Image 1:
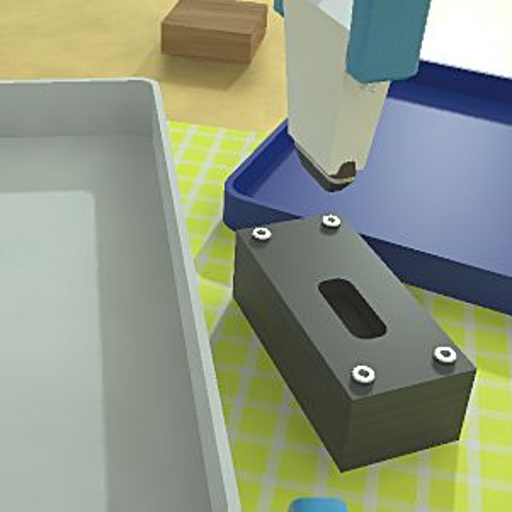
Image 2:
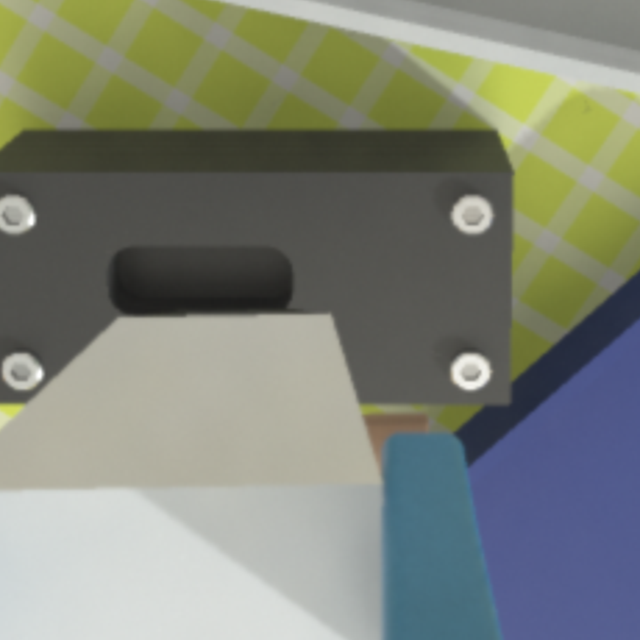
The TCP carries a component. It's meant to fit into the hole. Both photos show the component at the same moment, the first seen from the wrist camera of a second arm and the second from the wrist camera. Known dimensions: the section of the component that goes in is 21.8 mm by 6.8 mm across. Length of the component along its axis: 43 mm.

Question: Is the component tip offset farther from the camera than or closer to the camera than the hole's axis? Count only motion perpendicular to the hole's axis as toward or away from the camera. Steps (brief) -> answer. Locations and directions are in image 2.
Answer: Image 2: tip at (234, 330), hole at (200, 281)
Image 1: tip at (322, 176), hole at (351, 307)
Let g be the gap along the axis, d the offset away from image 2's camera, and s the offset to the right in image 2
s ≈ 5.7 mm
In image 2 it looks 3.4 mm out along the axis: 0.38 g + 0.93 d - 0.04 s = 3.4
In image 1 it looks 29.7 mm out along the axis: 0.79 g + 0.14 d + 0.6 s = 29.7
Solving: g = 35.1 mm, d = -10.4 mm
=> closer
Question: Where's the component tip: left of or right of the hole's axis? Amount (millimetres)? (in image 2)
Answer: right, 5.7 mm
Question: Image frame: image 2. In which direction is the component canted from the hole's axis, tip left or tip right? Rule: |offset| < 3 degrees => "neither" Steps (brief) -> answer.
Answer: Tip at (234, 330)
30 mm back along its center line: (191, 479)
If it were straight, that would be at (191, 479)
The difference has a component of 0.0 px right
At about 12.37 px/mm, that's 0.0 / 12.37 = 0.0 mm
Its tail end leans asin(0.0 / 30) = 0° that way
=> neither
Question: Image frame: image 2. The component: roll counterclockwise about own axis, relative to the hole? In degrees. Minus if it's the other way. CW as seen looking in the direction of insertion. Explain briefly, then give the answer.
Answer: Across its tip, its midline runs from (164, 332) to (305, 329)
Matched to the hole, that would run from (164, 330) to (305, 330)
So it's rolled about 1° counterclockwise
=> 1
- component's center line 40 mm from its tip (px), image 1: (340, 15)
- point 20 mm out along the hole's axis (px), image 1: (361, 242)
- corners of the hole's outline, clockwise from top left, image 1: (312, 282), (346, 276), (392, 334), (357, 342)
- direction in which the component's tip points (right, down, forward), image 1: [-0.04, 0.84, 0.53]
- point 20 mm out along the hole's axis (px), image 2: (175, 342)
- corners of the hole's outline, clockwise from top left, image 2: (106, 246), (292, 246), (293, 316), (108, 316)
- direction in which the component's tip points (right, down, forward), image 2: [0.00, -0.17, 0.99]
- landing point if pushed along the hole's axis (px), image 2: (265, 225)
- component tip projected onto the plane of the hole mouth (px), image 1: (308, 292)
